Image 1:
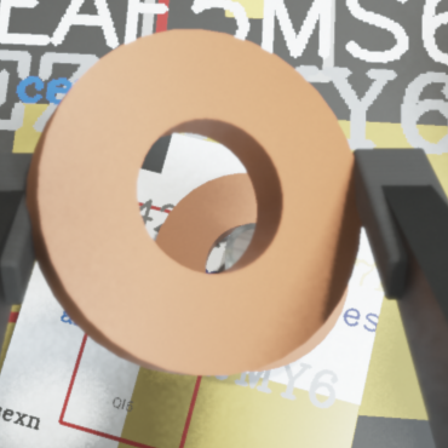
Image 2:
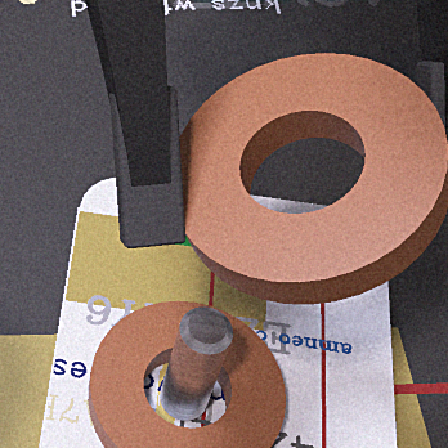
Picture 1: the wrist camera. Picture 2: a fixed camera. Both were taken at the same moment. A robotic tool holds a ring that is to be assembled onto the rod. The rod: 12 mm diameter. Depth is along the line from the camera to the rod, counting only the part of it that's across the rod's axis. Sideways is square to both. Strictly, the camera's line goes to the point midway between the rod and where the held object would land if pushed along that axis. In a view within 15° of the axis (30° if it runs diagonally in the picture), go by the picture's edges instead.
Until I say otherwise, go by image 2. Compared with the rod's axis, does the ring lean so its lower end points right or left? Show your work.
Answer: Lower end at (309, 186)
10 mm back along its center line: (299, 156)
If it were straight, that would be at (323, 153)
The difference has a component of 21.0 px left
At about 5.85 px/mm, that's 21.0 / 5.85 = 3.6 mm
Its top leans asin(3.6 / 10) = 21° that way, so its lower end points right
So: right
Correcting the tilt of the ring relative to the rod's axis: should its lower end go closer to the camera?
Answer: yes
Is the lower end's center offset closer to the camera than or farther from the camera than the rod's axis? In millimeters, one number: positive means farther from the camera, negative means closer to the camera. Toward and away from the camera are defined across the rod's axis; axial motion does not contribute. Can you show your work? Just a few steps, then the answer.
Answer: Lower end at (309, 186), rod at (207, 326)
Gap along the axis ≈ 50.8 mm
Pushed straight on, it lands at (255, 319)
Its miss has a component of 23.8 px farther from the camera
Scale that way ≈ 3.84 px/mm
Offset = 23.8 / 3.84 = 6.2 mm
So: 6.2
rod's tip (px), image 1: (253, 250)
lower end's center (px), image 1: (189, 205)
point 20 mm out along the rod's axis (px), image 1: (257, 234)
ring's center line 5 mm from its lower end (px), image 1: (202, 199)
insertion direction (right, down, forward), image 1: [0.04, 0.26, 0.96]
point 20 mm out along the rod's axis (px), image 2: (222, 280)
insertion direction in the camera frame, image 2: [-0.01, 0.59, 0.81]
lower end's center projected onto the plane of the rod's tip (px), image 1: (200, 254)
